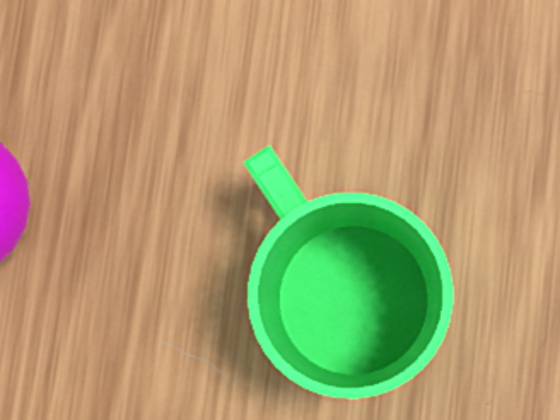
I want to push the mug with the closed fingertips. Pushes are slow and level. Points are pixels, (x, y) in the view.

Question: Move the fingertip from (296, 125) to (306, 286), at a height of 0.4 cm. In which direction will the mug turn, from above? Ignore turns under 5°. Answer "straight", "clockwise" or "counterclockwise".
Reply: counterclockwise
